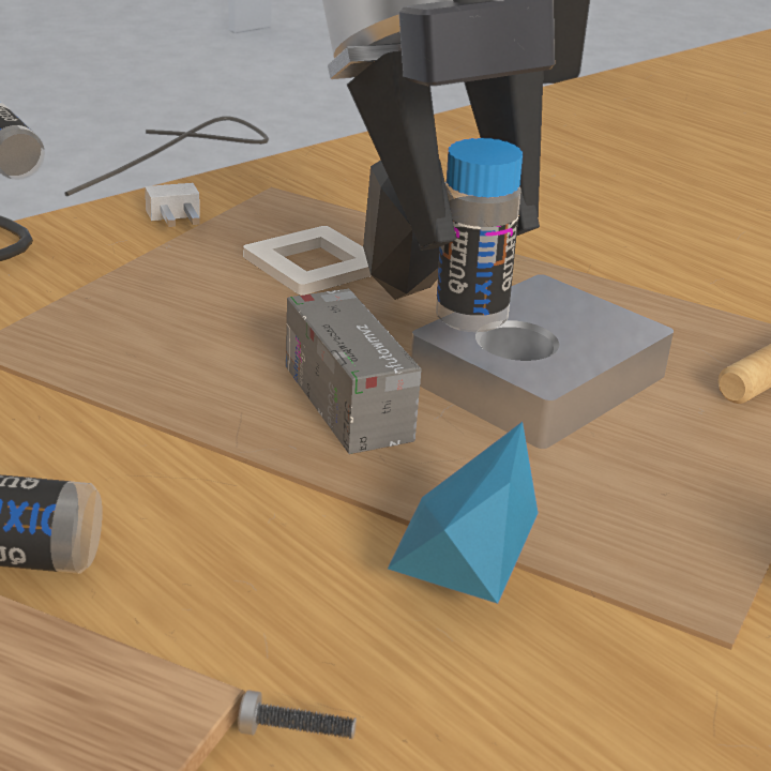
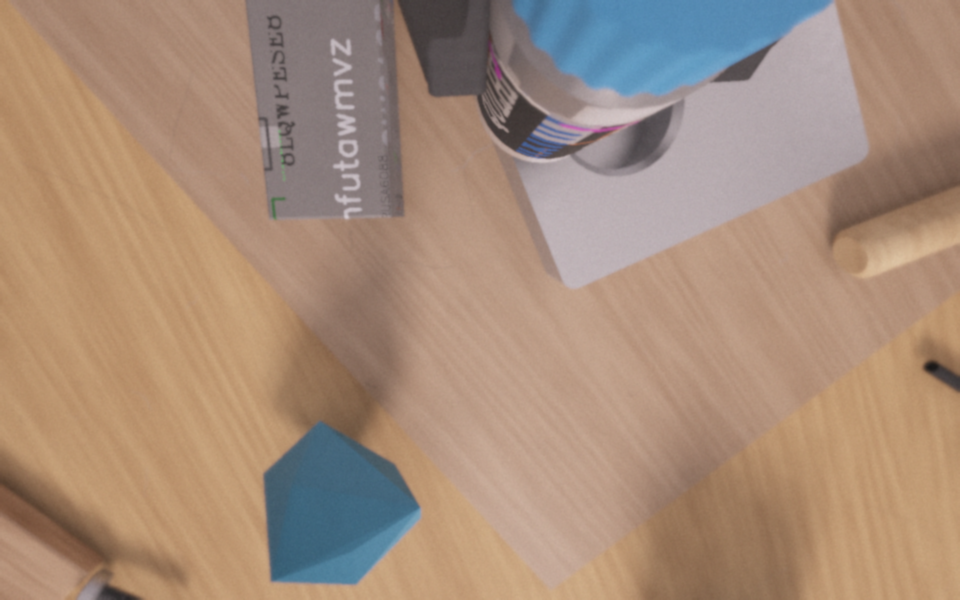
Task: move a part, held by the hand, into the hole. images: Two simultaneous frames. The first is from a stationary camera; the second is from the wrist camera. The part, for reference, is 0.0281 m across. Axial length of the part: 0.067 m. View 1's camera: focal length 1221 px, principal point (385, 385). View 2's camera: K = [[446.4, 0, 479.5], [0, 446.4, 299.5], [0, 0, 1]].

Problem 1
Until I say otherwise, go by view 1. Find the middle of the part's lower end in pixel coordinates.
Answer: (471, 317)

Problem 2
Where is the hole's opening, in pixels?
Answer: (517, 340)

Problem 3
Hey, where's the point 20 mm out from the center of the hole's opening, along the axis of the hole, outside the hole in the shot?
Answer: (523, 295)

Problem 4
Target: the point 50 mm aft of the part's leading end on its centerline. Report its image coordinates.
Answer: (481, 196)

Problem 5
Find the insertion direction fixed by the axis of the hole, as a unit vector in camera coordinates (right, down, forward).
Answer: [-0.06, 0.86, 0.51]

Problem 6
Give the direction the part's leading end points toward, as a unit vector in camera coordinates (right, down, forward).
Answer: [-0.03, 0.85, 0.53]

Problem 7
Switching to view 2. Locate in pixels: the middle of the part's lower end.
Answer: (540, 94)

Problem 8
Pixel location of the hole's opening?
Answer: (618, 106)

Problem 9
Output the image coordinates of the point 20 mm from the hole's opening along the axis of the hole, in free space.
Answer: (656, 82)

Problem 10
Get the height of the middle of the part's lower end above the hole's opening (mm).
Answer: 14 mm

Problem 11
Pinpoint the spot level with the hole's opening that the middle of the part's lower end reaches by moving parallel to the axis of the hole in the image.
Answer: (528, 110)

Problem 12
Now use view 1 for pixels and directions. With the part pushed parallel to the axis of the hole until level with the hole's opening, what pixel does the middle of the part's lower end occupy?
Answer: (468, 349)

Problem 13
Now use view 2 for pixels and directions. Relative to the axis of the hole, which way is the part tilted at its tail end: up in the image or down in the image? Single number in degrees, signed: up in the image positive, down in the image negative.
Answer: -1

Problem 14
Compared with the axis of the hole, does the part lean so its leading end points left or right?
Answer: Right

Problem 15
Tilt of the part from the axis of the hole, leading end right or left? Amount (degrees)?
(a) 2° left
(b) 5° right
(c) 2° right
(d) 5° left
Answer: c

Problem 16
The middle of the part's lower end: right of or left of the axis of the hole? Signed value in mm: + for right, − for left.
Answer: -23

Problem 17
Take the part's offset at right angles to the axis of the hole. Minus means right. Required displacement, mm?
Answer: -23 mm

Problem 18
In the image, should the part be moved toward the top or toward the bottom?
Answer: Top

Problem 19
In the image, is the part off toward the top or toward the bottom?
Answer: Bottom
